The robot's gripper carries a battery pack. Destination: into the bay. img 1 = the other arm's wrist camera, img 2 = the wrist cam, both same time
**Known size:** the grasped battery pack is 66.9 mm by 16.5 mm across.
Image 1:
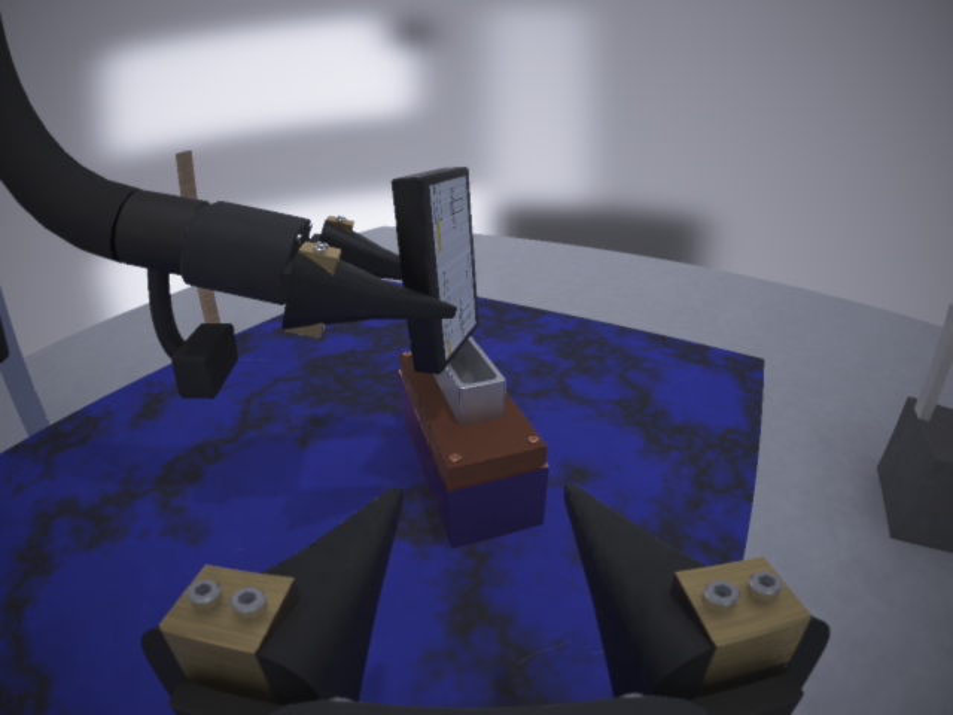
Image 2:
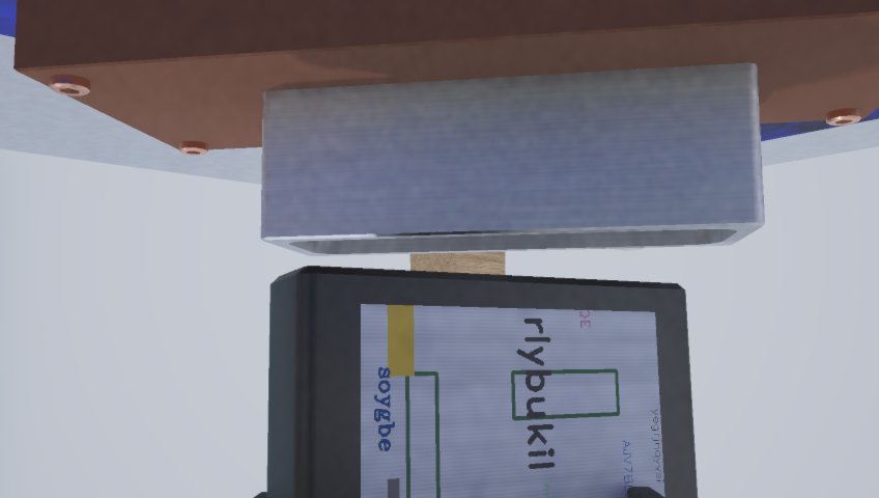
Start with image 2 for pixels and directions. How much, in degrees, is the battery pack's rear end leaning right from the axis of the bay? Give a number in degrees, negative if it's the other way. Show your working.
Leading end at [492, 280]
20 mm back along its center line: [495, 411]
If it were straight, that would be at [494, 411]
The difference has a component of 1.1 px right
At about 6.57 px/mm, that's 1.1 / 6.57 = 0.2 mm
Its rear end leans asin(0.2 / 20) = 1° that way, so its leading end points left
Answer: 1

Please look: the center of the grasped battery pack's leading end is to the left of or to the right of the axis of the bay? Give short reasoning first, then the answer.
Leading end at [492, 280], bay at [507, 242]
Gap along the axis ≈ 6.8 mm
Pushed straight in, it lands at [491, 237]
Its miss has a component of 15.7 px left
Scale that way ≈ 6.22 px/mm
Offset = 15.7 / 6.22 = 2.5 mm
Answer: left

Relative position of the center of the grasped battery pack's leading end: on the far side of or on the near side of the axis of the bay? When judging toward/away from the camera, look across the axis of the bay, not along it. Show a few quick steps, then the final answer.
Image 2: leading end at [492, 280], bay at [507, 242]
Image 1: leading end at [449, 347], bay at [461, 354]
Let g be the gap along the axis, d the offset away from image 2's camera, and s the offset to the right in image 2
s ≈ -2.5 mm
In image 2 it looks 5.8 mm out along the axis: 0.99 g + 0.12 d = 5.8
In image 1 it looks -7.2 mm across the axis (right is positive): 0.98 d - 0.19 s = -7.2
Solving: g = 6.8 mm, d = -7.8 mm
Answer: near side

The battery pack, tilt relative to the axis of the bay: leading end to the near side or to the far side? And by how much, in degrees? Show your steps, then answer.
If it were straight, the battery pack would be seen about 86° from end-on
It's seen about 84° from end-on
Its rear end leans 86 - 84 = 2° to the near side, so its leading end points to the far side
Answer: far side, 2°

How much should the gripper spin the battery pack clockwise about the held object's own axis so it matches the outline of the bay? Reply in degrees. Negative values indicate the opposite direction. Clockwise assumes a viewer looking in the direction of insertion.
-36

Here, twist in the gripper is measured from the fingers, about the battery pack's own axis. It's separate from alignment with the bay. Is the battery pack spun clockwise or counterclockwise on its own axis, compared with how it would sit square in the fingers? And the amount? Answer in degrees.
clockwise, 28°
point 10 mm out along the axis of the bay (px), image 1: [461, 338]
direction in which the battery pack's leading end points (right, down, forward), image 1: [0.06, 0.89, 0.45]
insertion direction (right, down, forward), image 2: [-0.01, -0.99, 0.11]
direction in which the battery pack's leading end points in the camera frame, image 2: [-0.01, -0.99, 0.15]
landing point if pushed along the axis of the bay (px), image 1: [449, 357]
